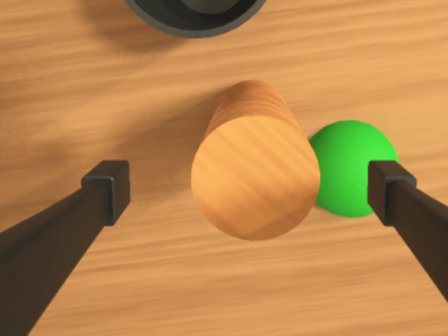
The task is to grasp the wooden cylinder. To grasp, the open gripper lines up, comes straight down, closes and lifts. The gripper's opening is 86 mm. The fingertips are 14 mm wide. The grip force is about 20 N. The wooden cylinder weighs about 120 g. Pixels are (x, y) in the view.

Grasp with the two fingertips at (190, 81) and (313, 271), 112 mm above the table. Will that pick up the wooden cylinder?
Yes
